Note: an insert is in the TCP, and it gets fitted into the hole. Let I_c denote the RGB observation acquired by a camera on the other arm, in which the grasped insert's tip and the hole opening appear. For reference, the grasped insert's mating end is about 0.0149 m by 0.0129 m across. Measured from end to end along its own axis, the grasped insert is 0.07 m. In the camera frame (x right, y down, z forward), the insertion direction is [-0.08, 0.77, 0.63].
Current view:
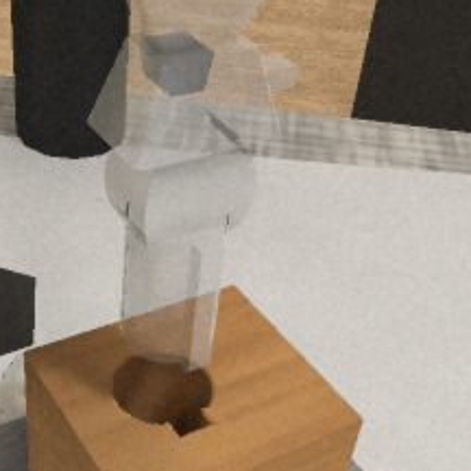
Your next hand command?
It's lined up and straight, so slide it straight in.
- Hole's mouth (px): (162, 385)
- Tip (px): (166, 332)
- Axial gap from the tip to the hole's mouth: 10.3 mm
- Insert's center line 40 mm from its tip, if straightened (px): (191, 61)
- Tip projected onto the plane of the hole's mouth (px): (162, 385)
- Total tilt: 0°
